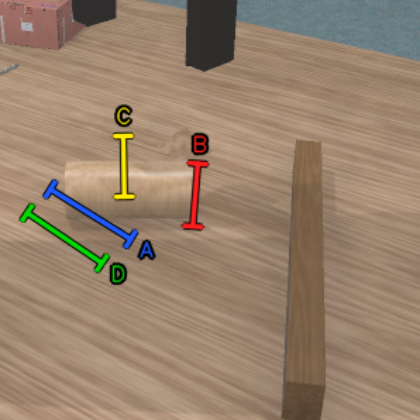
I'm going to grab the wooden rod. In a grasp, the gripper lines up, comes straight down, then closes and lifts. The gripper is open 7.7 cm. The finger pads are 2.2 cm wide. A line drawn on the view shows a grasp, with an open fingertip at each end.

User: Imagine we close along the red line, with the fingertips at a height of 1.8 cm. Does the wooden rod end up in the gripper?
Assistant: Yes
